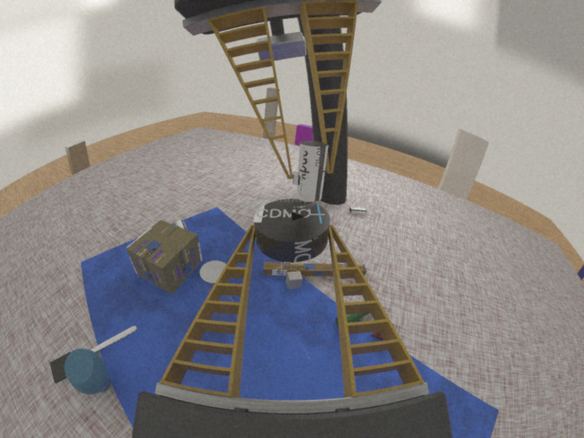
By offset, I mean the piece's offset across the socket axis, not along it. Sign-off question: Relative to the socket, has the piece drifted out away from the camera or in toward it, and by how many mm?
Out away from the camera, 5 mm

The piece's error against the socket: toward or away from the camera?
Away

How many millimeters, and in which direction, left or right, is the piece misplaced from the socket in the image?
7 mm, right

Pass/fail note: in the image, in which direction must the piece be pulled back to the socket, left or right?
Left

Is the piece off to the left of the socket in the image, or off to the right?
It's off to the right.

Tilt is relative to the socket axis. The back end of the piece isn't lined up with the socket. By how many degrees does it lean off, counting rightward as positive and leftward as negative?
+3.0°

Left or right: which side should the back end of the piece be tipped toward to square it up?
Left
